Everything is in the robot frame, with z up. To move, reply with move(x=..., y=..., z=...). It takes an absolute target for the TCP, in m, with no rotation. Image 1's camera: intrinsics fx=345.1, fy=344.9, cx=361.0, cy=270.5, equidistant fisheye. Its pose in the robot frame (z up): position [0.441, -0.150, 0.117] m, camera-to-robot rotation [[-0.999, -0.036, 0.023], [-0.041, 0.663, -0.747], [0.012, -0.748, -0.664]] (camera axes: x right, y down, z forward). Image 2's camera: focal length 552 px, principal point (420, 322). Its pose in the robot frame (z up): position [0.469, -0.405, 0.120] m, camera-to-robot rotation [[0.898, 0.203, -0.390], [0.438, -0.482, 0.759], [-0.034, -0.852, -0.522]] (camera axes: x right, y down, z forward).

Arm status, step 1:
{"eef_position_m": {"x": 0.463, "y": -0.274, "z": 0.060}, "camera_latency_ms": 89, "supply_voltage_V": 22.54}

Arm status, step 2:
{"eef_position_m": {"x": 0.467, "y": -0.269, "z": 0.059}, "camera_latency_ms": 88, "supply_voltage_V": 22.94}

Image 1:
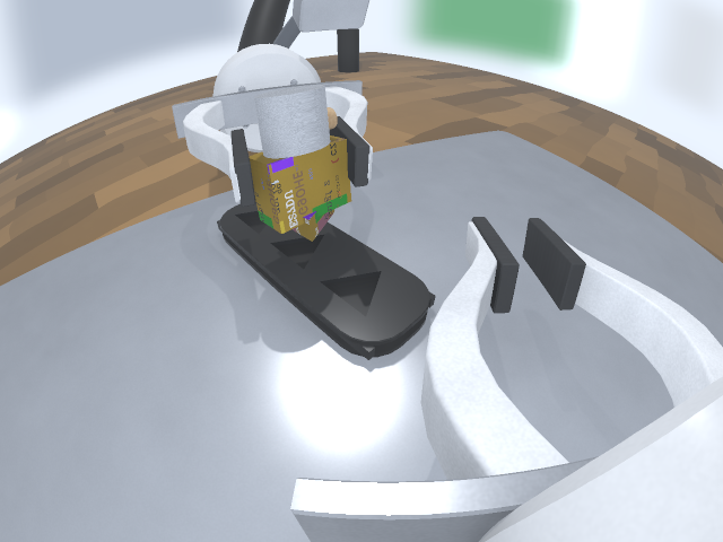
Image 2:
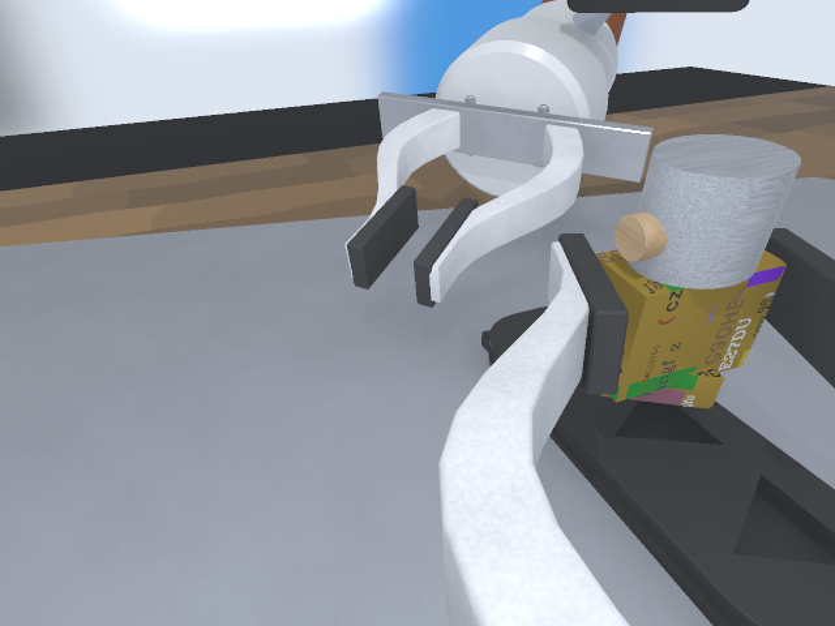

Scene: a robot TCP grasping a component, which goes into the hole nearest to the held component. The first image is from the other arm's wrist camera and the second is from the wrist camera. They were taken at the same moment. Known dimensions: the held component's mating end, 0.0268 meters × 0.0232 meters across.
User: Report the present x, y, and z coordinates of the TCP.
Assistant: {"x": 0.467, "y": -0.269, "z": 0.059}
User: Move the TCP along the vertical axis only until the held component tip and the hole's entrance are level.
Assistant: move(x=0.467, y=-0.269, z=0.047)
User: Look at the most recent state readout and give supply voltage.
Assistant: 22.94 V
